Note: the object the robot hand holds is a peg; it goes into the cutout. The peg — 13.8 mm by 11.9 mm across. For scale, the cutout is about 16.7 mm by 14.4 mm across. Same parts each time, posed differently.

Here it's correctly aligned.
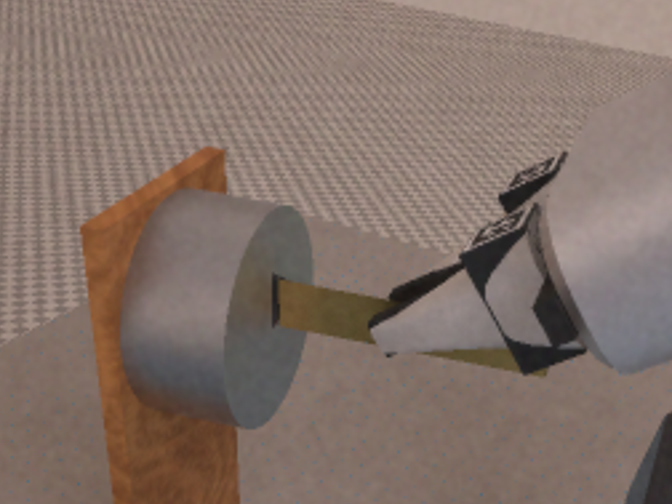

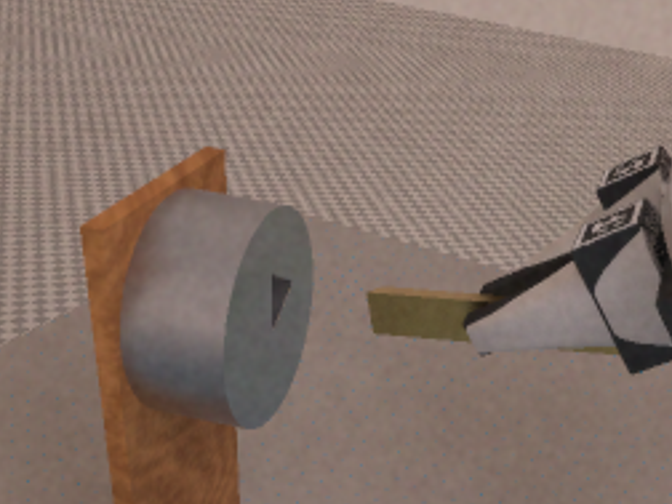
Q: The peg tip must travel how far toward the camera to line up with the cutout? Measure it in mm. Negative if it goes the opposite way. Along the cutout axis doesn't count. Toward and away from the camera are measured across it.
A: 1.1

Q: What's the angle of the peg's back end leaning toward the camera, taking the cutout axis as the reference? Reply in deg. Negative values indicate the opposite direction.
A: 3

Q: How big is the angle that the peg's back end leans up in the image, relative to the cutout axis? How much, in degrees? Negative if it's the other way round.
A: 6
